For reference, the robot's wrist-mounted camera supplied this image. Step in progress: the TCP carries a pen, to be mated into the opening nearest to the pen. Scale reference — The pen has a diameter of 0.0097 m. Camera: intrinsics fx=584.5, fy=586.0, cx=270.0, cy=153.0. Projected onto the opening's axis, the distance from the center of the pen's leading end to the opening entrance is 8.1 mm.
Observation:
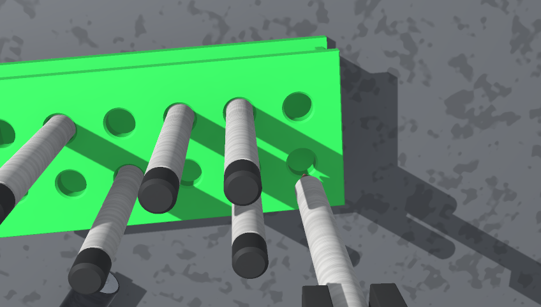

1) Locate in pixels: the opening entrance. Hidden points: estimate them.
(302,163)
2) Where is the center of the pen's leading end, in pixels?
(304,174)
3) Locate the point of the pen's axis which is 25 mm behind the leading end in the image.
(313,204)
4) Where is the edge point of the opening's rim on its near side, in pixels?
(298,150)
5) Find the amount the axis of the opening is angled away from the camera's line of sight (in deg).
22°
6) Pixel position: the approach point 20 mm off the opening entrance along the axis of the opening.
(308,184)
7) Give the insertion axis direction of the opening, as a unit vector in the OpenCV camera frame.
[-0.06, -0.34, 0.94]
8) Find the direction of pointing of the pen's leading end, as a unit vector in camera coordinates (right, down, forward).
[-0.07, -0.34, 0.94]
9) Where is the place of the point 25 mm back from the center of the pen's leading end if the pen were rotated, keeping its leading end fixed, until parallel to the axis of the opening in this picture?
(313,204)
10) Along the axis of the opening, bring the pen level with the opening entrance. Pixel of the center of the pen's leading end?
(301,166)
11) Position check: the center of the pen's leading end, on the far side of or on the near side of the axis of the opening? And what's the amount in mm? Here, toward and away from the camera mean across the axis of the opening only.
Far side, 1 mm
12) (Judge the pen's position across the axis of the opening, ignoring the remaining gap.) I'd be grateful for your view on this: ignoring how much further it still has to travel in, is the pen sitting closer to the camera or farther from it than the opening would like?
farther
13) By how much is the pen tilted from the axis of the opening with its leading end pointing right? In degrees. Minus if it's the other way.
0
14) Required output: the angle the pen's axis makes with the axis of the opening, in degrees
0°
